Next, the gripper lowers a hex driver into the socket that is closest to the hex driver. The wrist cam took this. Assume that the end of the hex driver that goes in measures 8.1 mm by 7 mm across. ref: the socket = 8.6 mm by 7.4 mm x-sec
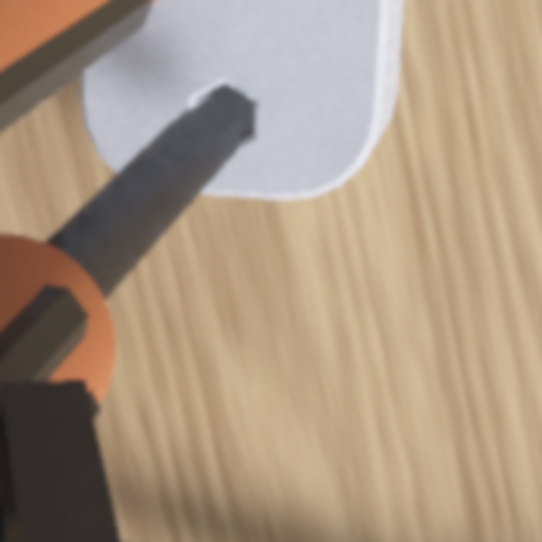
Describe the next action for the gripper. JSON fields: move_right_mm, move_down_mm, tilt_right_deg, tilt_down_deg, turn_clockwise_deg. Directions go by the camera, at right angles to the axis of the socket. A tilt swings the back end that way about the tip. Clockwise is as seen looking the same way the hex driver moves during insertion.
{"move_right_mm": 0.0, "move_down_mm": 0.0, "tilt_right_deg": 0, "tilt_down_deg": 0, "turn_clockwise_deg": 0}
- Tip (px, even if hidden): (211, 130)
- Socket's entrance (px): (223, 117)
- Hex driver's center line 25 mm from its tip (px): (160, 183)
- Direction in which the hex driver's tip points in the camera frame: [0.36, -0.39, 0.85]
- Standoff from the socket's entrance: 6.5 mm
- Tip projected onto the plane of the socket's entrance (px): (222, 117)
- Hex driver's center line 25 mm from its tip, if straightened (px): (160, 183)
